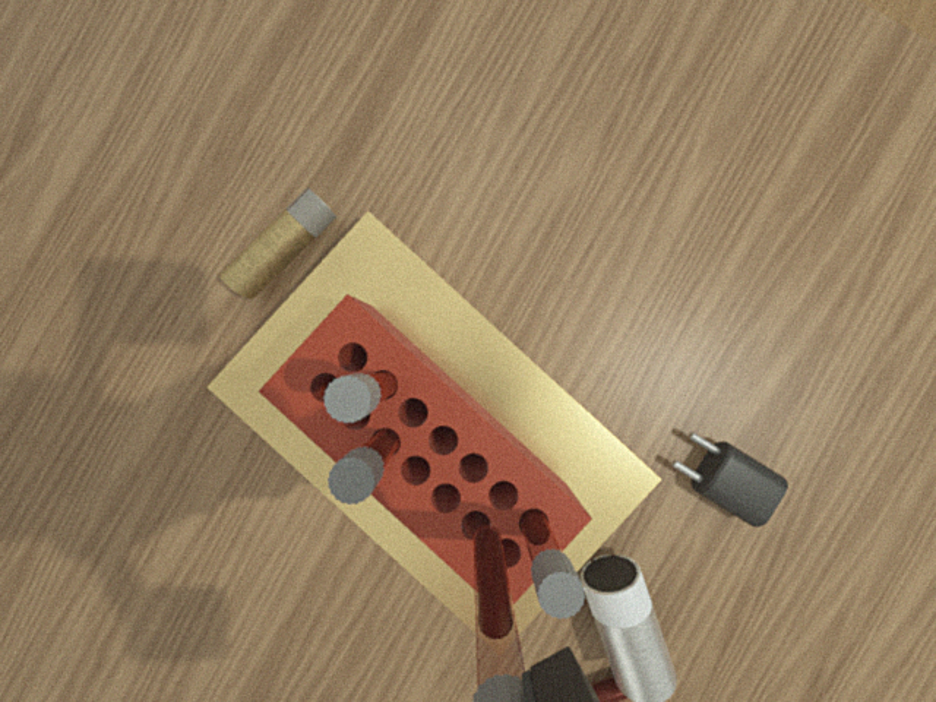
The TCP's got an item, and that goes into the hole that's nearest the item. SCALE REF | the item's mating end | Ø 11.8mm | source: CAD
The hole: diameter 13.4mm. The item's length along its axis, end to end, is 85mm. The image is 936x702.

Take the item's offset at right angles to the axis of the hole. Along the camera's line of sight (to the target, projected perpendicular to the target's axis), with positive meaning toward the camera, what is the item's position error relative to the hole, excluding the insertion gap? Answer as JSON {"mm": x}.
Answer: {"mm": -1.2}

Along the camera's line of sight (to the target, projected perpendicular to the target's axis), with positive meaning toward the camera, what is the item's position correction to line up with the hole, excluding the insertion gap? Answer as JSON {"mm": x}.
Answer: {"mm": 1.2}

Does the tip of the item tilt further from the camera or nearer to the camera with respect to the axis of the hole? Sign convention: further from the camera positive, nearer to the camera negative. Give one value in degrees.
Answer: 0.0
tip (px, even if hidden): (487, 538)
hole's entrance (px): (476, 525)
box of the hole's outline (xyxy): [461, 510, 491, 540]
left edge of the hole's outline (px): (461, 526)
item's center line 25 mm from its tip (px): (491, 574)
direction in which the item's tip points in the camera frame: [0.00, 0.00, 1.00]
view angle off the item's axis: 27.4°
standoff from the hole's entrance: 8.9 mm
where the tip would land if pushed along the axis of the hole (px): (486, 527)
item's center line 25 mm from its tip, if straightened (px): (491, 574)
